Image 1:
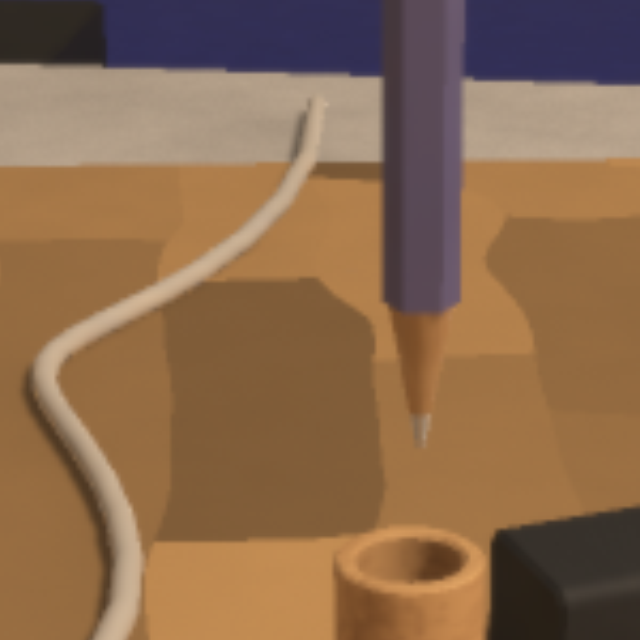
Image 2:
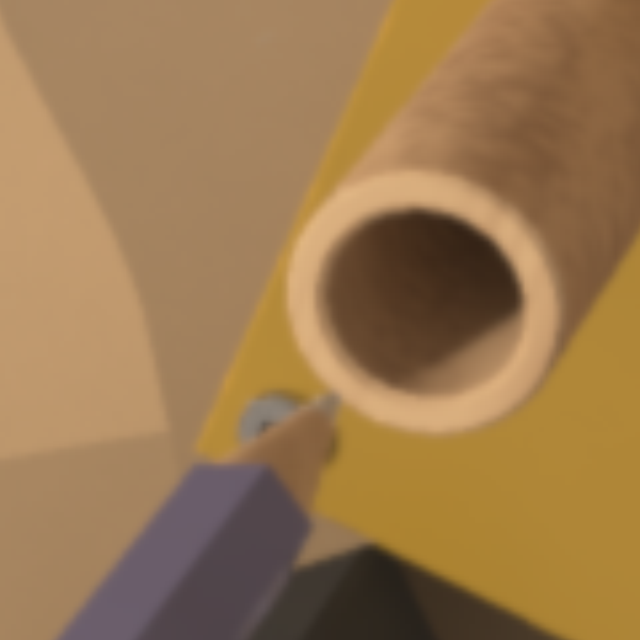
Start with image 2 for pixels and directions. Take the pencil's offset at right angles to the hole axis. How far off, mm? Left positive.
1.1 mm

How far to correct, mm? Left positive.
-1.1 mm

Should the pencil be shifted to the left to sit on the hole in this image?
No
